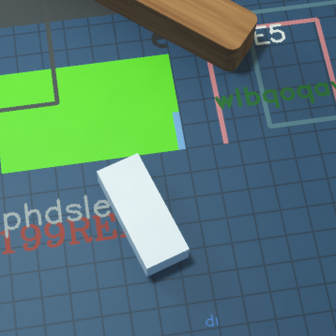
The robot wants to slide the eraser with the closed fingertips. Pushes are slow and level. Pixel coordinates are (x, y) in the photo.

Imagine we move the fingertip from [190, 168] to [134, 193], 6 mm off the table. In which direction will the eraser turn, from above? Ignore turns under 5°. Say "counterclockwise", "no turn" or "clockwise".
counterclockwise
